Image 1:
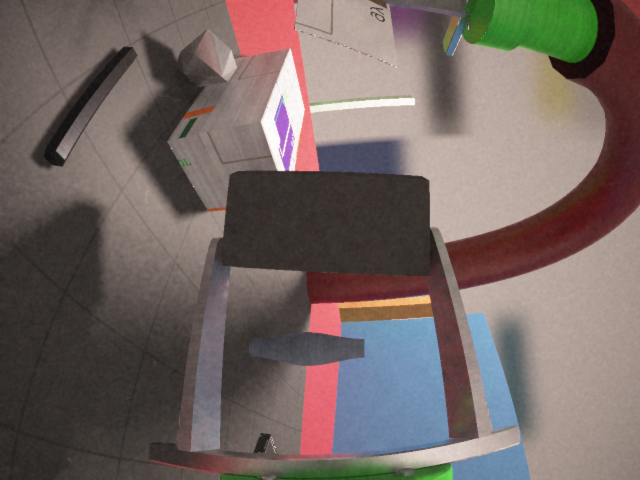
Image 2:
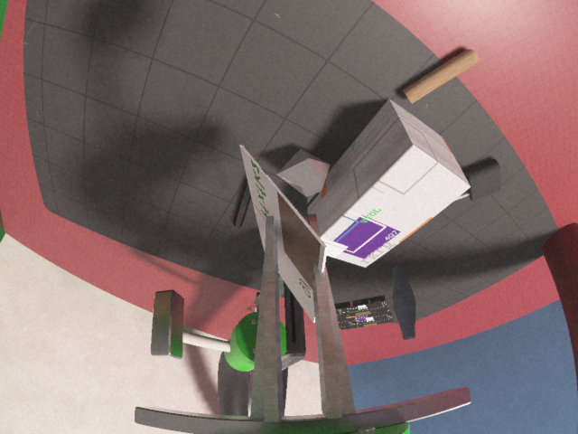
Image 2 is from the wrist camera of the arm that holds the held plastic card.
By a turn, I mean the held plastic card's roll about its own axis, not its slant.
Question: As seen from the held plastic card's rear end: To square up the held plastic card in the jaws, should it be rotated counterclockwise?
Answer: no
